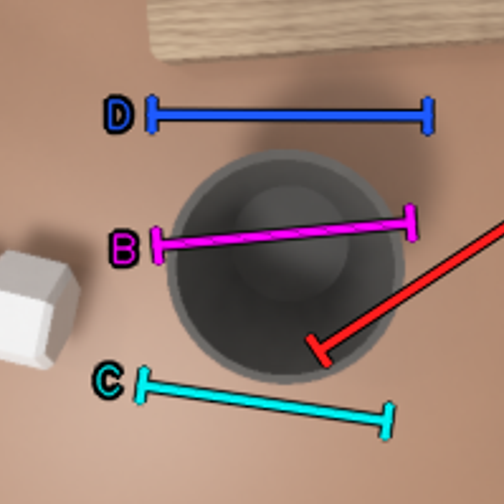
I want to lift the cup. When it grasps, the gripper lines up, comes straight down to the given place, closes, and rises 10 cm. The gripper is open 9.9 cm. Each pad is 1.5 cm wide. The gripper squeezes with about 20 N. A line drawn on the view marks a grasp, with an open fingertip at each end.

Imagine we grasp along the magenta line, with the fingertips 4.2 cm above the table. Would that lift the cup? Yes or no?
Yes
